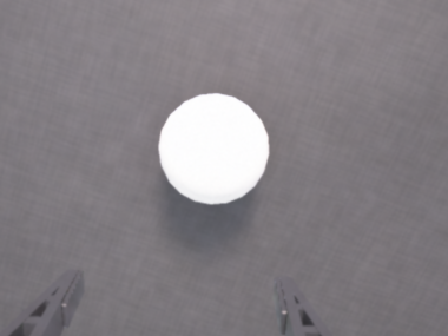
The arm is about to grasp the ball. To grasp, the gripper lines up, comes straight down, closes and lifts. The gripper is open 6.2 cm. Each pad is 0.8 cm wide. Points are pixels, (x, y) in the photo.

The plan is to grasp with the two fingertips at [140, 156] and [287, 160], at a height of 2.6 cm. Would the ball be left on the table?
No
